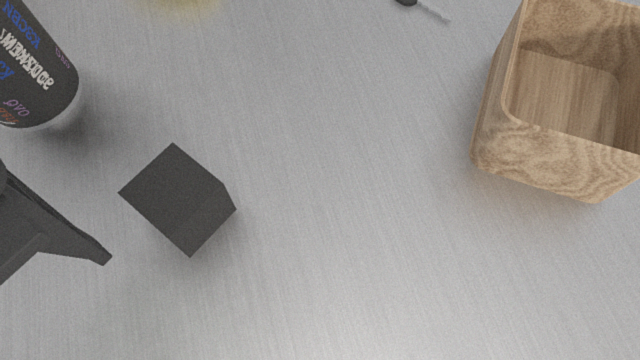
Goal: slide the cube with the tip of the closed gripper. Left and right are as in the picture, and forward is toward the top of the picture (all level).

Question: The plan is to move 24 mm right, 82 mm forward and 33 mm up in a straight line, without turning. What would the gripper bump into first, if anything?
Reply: Nothing
